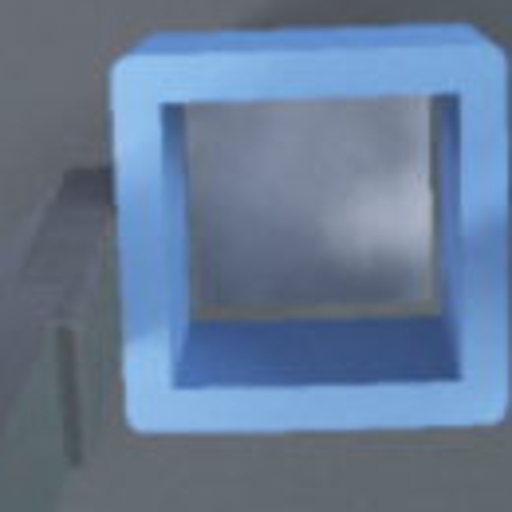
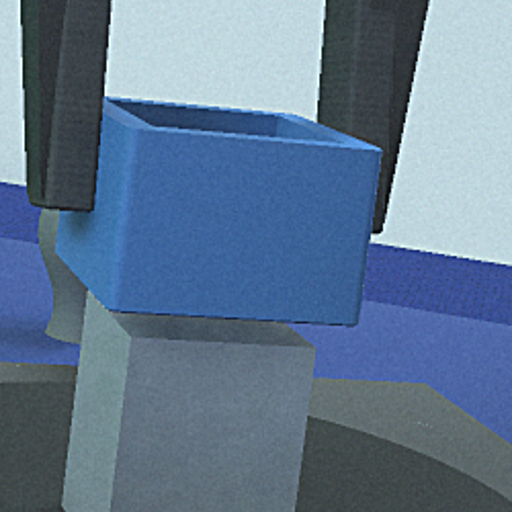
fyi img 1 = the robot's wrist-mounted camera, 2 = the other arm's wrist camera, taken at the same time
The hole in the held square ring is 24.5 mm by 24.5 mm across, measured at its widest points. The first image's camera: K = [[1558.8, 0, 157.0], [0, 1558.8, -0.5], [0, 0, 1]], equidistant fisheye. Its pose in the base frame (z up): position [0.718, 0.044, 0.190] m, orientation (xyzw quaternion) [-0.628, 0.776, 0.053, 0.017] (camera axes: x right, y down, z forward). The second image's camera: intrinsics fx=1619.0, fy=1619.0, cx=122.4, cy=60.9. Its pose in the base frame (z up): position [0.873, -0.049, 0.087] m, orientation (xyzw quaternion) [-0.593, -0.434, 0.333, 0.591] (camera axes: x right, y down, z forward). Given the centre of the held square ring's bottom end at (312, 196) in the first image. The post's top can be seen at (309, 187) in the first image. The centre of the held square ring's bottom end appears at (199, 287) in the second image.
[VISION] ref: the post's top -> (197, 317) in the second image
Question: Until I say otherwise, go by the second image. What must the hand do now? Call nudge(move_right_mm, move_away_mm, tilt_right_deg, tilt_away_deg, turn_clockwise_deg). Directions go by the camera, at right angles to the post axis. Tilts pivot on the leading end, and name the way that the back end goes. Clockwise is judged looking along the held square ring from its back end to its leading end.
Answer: nudge(0.3, -0.1, 0, 0, 0)
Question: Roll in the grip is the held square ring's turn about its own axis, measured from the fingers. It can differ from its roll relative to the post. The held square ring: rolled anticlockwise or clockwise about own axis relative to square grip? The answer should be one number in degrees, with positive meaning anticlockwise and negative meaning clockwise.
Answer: 0
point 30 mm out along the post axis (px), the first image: (310, 255)
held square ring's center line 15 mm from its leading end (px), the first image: (313, 228)
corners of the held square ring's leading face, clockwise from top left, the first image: (138, 34), (476, 23), (479, 351), (152, 359)
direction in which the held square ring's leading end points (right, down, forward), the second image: [-0.12, 0.99, 0.08]
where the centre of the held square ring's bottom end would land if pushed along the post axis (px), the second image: (195, 316)
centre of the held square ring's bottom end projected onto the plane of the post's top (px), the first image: (312, 188)
